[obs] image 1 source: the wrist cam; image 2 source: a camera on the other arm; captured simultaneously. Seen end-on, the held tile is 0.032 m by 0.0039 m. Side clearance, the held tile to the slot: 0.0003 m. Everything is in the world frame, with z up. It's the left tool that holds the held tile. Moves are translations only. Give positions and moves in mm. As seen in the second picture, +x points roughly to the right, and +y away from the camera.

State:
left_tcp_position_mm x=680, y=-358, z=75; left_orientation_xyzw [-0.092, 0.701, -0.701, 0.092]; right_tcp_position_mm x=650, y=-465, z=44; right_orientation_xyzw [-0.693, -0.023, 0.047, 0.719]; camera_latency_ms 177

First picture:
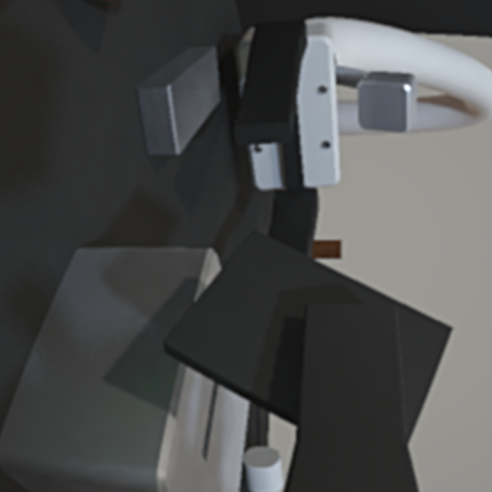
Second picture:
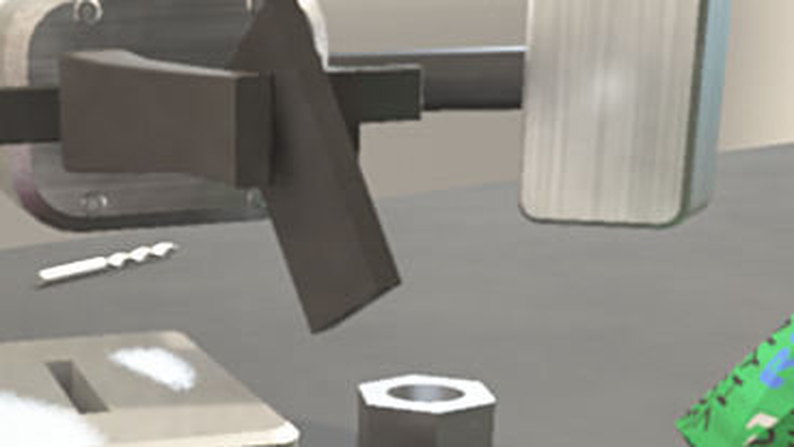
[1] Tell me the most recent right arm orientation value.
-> [-0.693, -0.023, 0.047, 0.719]
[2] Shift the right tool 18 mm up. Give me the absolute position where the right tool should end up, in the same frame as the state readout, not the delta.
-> x=650, y=-465, z=62
